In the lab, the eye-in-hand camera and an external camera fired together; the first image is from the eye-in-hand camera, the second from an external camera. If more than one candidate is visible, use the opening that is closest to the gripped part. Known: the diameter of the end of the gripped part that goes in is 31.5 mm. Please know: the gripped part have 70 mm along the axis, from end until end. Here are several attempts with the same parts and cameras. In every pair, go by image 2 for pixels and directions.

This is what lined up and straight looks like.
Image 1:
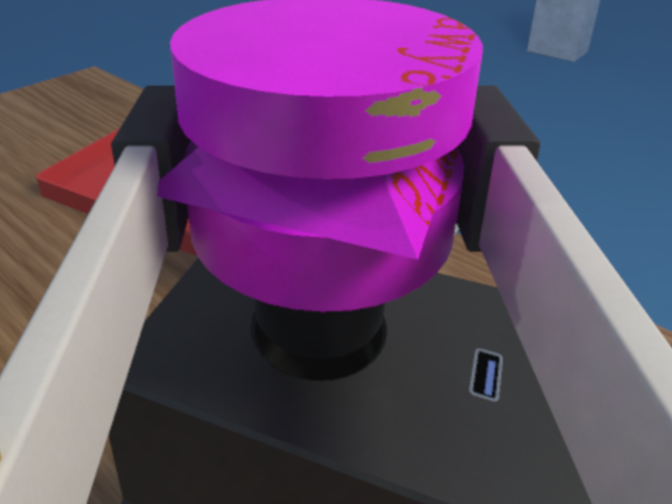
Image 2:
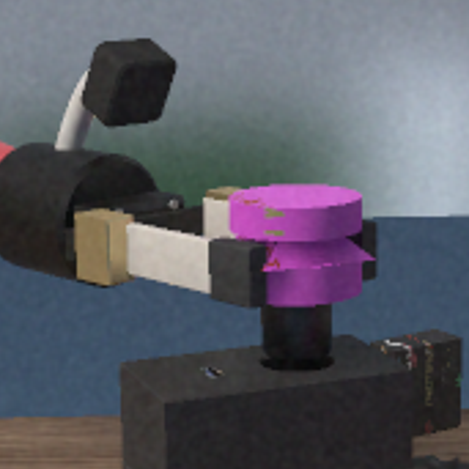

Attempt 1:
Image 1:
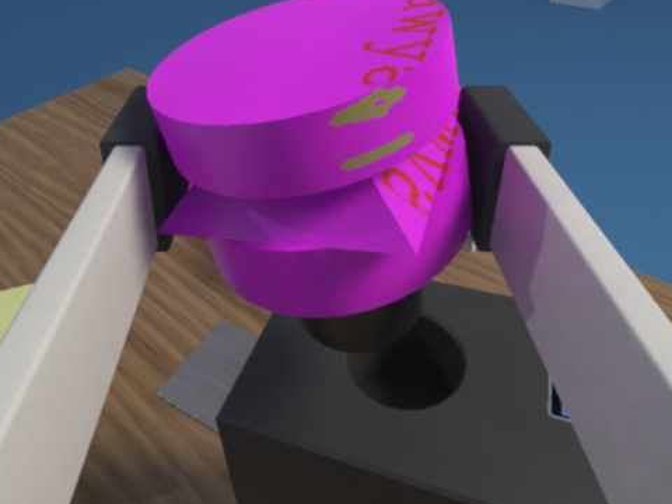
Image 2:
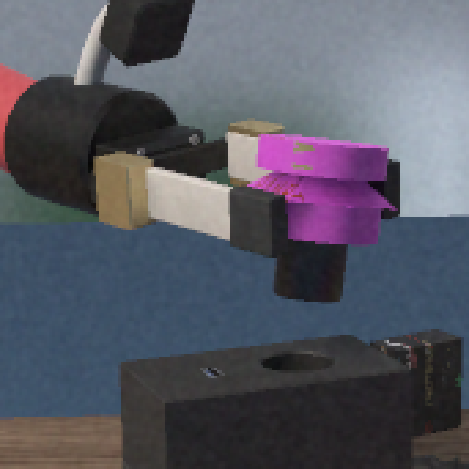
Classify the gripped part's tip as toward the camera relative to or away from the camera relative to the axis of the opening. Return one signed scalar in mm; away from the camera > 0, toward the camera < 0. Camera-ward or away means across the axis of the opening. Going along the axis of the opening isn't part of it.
+11.5

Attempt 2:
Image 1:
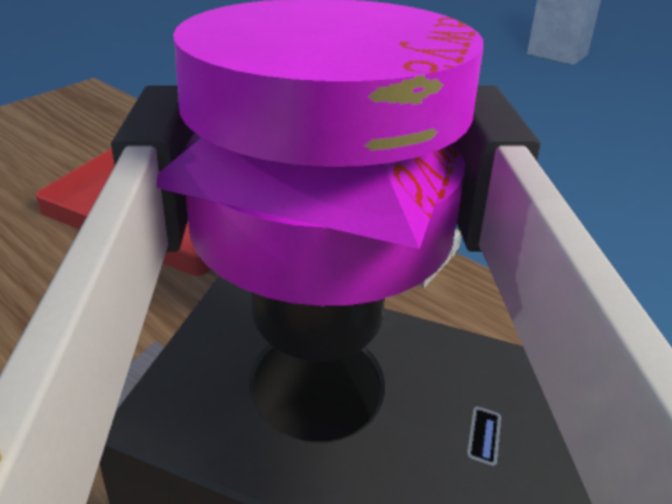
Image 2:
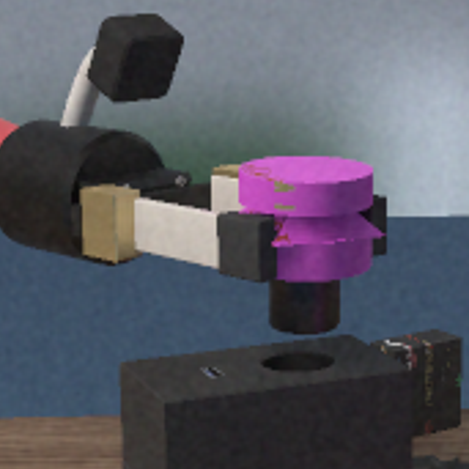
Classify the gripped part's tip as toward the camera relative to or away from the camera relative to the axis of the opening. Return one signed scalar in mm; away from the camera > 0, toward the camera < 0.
-3.1

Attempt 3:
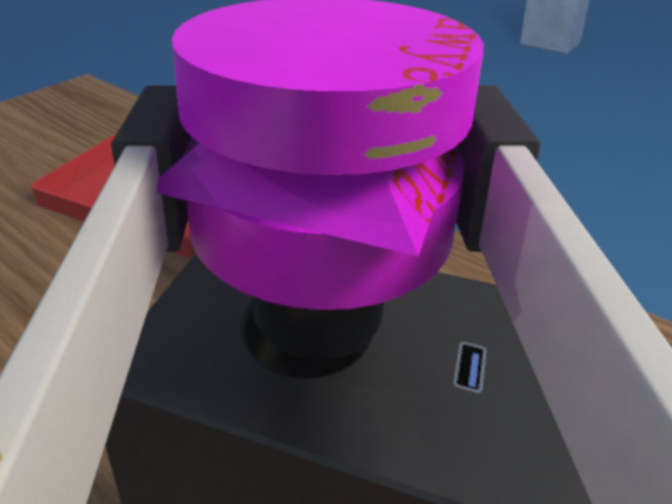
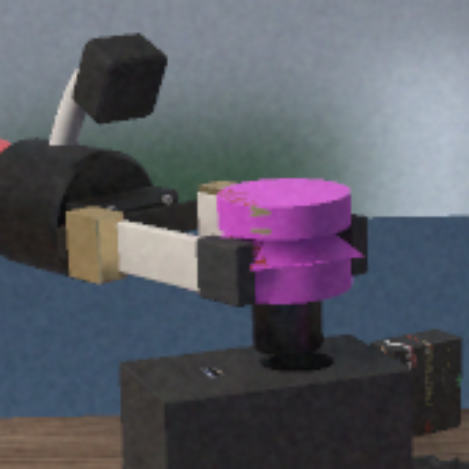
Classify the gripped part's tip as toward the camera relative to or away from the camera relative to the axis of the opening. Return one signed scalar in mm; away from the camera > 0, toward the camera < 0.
+0.2
